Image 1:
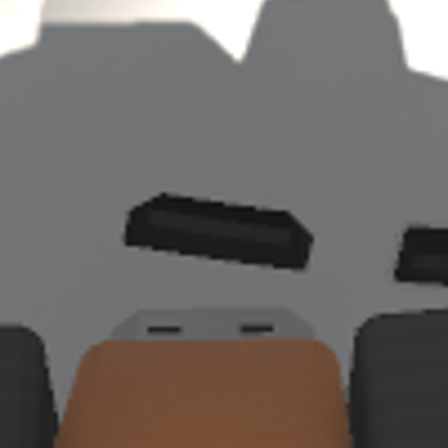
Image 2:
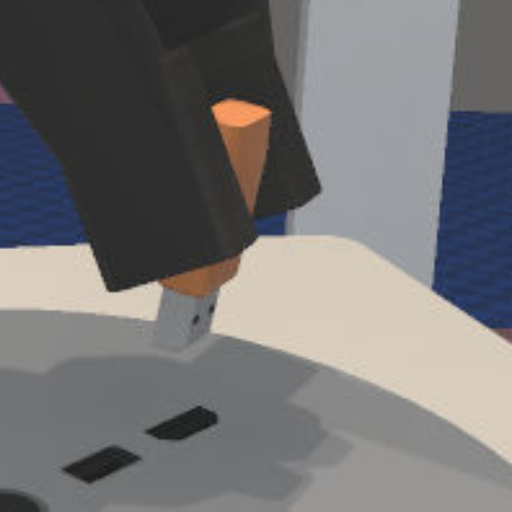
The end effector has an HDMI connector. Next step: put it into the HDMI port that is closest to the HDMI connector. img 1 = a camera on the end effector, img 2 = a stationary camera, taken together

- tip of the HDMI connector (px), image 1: [213, 333]
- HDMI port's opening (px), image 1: [220, 231]
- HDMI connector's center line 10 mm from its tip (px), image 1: [209, 393]
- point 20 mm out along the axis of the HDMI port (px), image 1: [227, 337]
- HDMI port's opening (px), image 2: [185, 424]
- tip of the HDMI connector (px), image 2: [182, 336]
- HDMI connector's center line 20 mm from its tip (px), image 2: [213, 206]
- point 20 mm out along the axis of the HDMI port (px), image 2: [210, 298]
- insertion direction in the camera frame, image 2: [-0.16, 0.91, 0.39]
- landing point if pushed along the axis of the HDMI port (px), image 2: [167, 416]
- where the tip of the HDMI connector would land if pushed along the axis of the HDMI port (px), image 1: [210, 267]
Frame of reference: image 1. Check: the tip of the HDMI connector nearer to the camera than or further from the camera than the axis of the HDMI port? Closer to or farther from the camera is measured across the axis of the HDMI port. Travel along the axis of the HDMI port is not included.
further
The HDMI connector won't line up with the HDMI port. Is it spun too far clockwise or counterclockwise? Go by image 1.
It's spun 12° too far counterclockwise.
